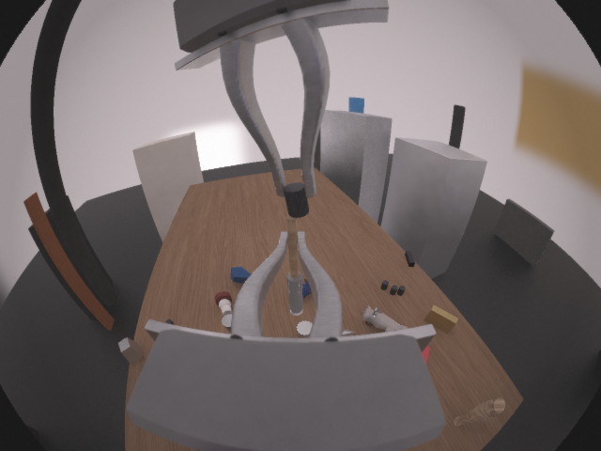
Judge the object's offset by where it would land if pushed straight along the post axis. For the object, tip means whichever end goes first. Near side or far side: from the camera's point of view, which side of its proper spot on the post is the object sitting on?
Near side
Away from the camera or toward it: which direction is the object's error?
Toward the camera.
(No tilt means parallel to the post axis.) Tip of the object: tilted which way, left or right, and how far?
8° to the right
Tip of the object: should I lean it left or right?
Left.
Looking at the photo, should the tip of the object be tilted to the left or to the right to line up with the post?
To the left.
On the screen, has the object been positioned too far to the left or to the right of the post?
It has been positioned too far to the right.
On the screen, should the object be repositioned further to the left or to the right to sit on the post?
It should be repositioned further to the left.
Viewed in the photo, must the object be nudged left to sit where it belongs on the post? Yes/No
Yes
